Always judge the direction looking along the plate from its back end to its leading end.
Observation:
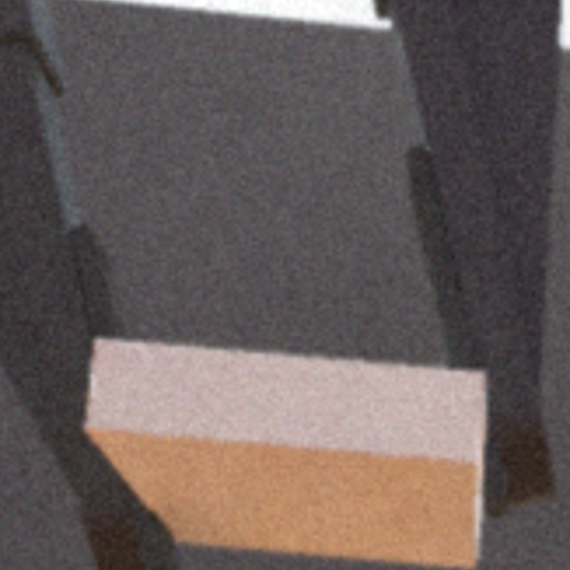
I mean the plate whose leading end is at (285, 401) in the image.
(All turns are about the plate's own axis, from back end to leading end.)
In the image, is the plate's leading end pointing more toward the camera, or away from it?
Toward

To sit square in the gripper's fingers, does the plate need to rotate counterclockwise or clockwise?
Clockwise
